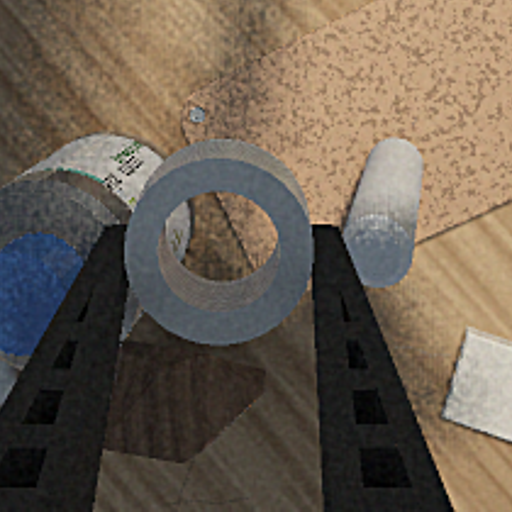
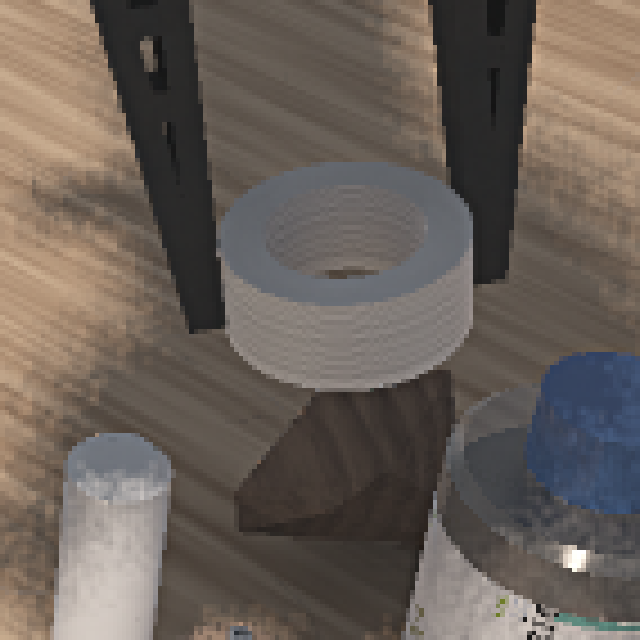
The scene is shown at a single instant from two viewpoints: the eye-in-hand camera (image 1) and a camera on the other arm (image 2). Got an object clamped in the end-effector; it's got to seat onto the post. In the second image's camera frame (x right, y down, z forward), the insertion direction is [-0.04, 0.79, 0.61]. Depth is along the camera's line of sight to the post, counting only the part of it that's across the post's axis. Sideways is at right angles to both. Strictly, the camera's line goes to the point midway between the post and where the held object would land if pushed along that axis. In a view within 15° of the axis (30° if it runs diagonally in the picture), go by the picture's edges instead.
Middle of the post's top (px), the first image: (375, 255)
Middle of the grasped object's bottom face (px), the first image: (222, 225)
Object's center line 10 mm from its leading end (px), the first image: (219, 248)
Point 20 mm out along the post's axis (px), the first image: (365, 298)
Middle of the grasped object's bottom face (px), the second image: (347, 315)
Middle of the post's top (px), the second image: (120, 455)
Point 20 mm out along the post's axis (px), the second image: (133, 326)
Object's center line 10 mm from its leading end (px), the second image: (344, 241)
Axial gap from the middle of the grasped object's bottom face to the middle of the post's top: 31.5 mm
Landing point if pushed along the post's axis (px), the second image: (310, 527)
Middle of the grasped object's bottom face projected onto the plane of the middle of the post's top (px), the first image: (260, 170)
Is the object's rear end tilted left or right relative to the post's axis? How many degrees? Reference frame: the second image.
Left, 10°
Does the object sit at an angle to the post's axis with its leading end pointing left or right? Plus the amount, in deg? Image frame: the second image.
Right, 10°
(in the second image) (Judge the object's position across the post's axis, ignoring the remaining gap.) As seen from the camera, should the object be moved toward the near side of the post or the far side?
far
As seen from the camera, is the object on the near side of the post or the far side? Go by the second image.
near
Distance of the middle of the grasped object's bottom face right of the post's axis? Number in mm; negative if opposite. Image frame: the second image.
24.1
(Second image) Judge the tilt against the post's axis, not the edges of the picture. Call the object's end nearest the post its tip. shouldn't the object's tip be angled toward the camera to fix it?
yes
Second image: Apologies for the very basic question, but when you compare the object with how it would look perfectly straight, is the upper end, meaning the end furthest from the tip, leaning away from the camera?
No
